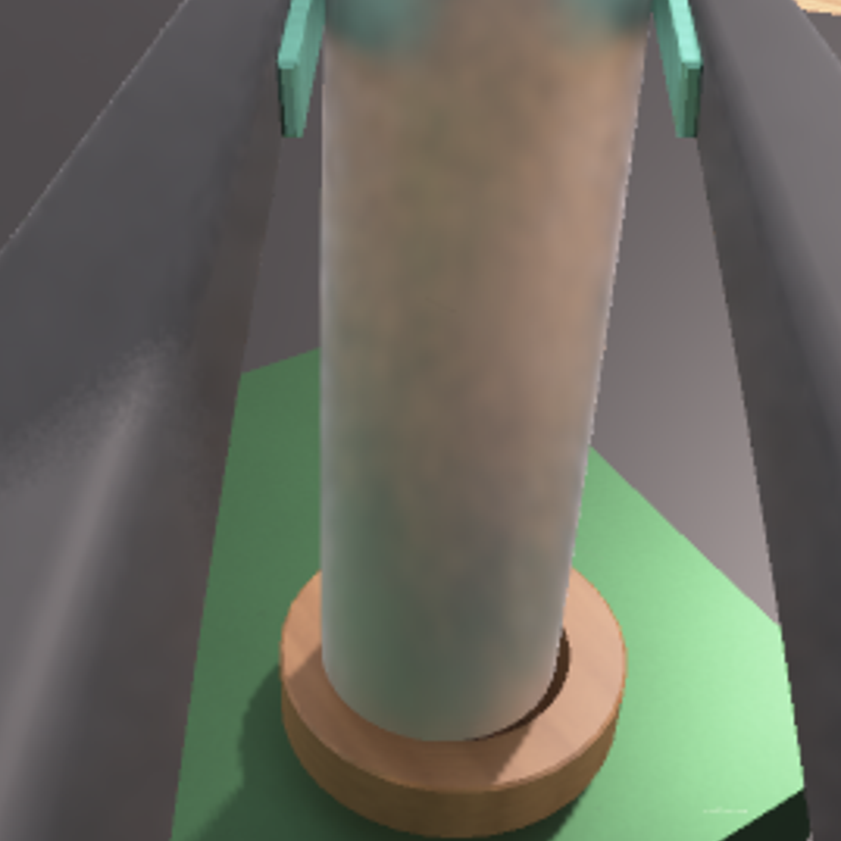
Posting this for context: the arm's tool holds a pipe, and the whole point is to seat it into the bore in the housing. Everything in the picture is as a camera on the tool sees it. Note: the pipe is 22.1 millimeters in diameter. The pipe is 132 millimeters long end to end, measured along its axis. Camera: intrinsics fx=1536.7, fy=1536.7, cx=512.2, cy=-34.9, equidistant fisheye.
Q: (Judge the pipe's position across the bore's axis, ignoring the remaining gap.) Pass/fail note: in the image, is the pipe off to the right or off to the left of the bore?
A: Off to the left

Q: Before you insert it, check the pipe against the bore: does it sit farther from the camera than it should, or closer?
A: Closer
